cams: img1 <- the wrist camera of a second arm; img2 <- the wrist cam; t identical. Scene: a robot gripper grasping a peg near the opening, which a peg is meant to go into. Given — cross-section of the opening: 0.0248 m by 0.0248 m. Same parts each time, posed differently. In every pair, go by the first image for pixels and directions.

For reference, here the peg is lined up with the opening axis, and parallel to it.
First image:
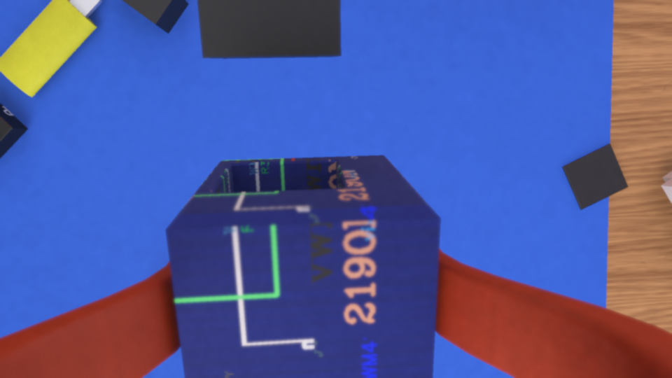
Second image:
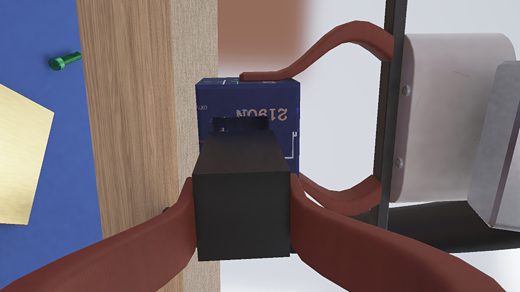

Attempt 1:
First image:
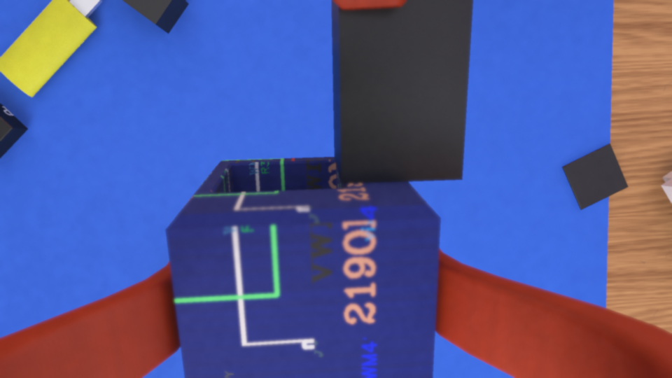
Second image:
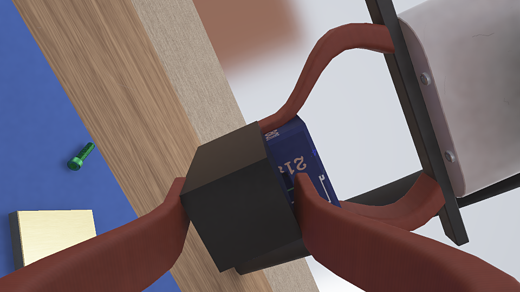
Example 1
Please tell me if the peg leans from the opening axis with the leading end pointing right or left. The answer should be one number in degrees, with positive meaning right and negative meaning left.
0.0

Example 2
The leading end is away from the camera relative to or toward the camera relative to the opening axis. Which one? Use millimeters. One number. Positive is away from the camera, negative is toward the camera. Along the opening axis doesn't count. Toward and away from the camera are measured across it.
3

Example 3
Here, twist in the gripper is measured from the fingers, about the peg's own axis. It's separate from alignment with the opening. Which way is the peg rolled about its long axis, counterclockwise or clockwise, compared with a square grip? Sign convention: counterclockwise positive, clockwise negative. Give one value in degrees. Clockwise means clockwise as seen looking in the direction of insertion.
22.9

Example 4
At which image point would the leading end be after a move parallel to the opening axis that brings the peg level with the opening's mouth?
(391, 168)

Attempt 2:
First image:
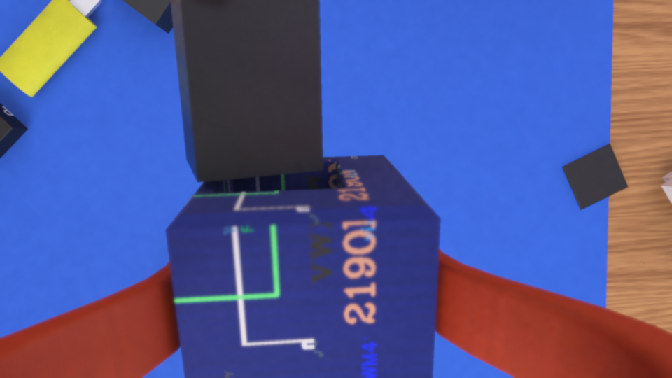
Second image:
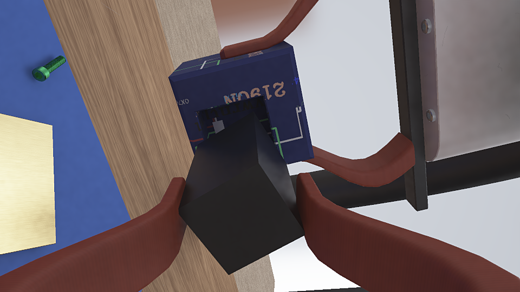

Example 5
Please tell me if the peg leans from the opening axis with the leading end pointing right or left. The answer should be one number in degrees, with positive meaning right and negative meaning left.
-0.4

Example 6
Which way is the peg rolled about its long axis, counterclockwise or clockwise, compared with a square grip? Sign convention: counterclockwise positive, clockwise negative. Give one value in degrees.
30.5

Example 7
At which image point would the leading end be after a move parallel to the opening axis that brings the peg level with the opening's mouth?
(251, 175)

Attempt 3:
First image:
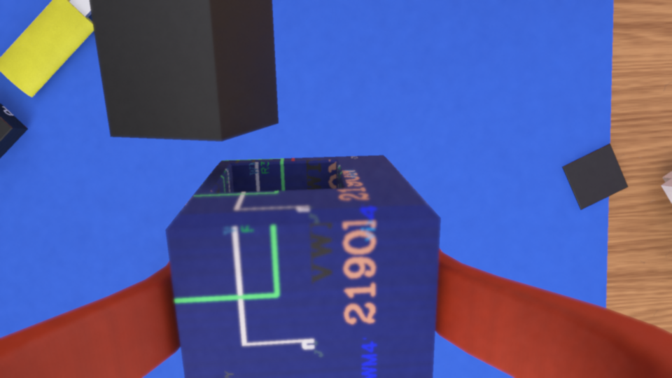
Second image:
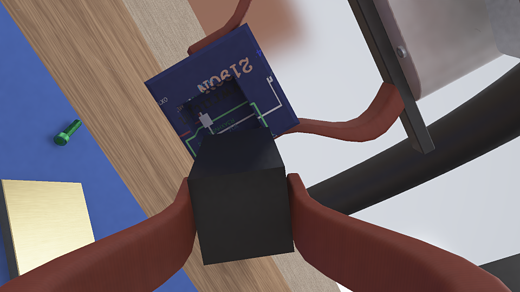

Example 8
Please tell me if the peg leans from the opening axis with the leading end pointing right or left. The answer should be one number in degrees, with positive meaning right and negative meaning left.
0.0

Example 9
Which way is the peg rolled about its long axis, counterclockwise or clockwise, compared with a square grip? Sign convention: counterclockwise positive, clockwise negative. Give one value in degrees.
6.3

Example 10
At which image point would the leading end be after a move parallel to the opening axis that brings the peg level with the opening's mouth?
(206, 176)

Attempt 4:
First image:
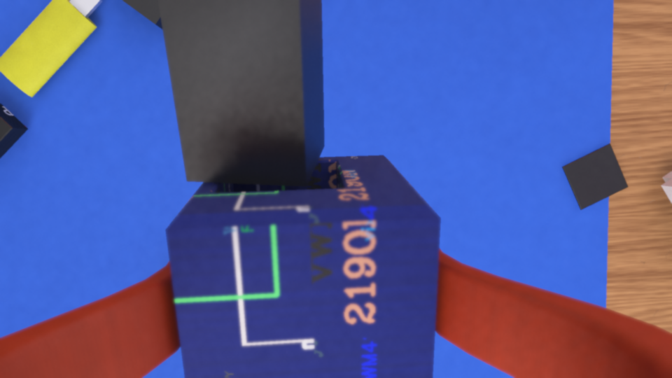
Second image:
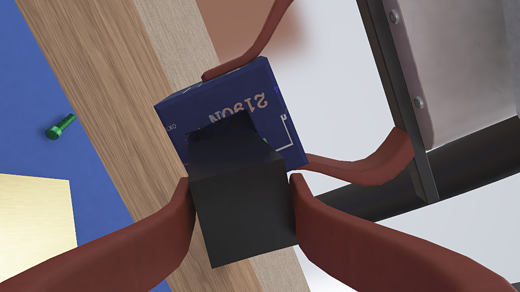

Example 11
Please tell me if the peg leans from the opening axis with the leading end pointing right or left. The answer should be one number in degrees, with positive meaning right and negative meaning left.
0.7

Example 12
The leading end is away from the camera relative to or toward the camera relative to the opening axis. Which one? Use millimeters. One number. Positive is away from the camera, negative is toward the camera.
3

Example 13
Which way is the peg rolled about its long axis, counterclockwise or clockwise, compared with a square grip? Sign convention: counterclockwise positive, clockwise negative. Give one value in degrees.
10.6

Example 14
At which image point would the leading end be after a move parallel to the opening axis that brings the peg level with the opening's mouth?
(262, 171)
